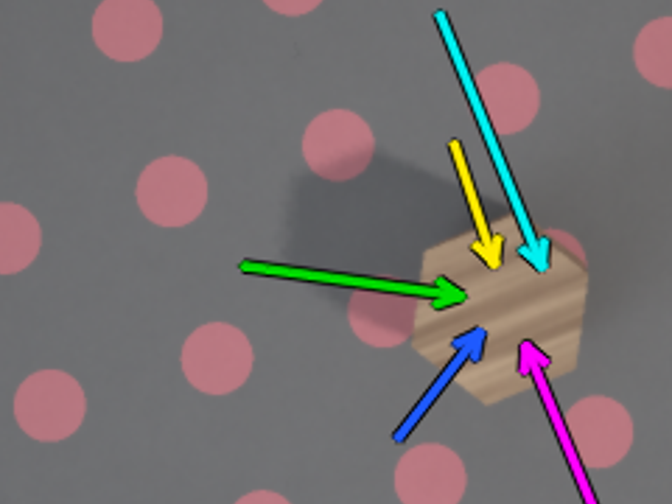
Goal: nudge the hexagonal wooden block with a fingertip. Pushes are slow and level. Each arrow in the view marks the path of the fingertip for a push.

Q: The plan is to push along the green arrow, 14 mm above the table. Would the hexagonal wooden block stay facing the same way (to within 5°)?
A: Yes.
